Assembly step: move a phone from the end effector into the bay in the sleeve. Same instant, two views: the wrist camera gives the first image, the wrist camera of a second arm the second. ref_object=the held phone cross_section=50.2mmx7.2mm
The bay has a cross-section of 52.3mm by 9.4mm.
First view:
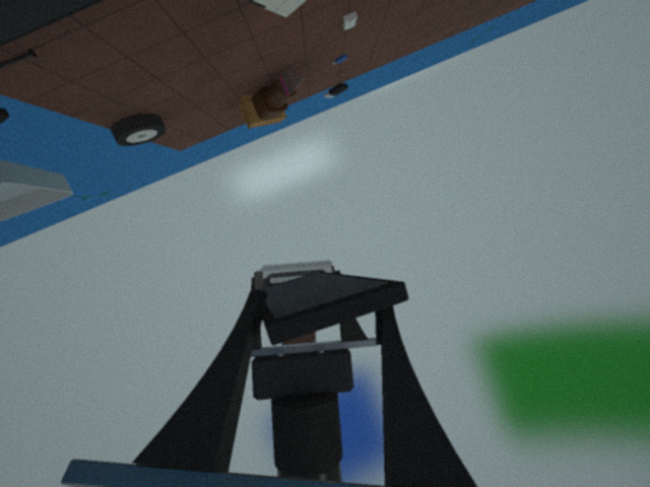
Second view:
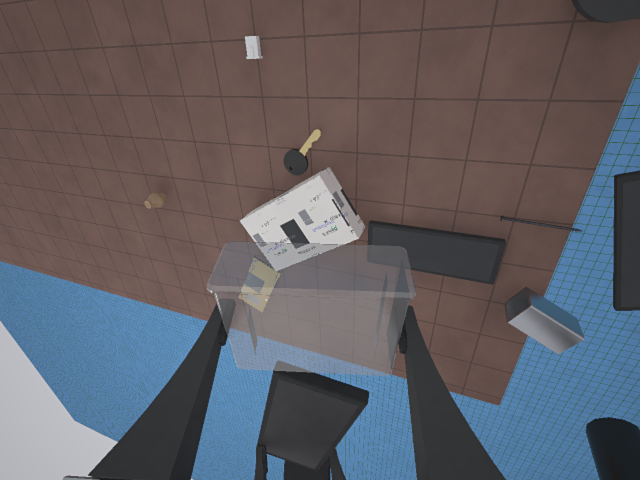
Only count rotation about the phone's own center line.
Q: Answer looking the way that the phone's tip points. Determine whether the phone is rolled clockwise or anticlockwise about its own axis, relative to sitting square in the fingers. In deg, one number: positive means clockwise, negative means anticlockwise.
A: -18
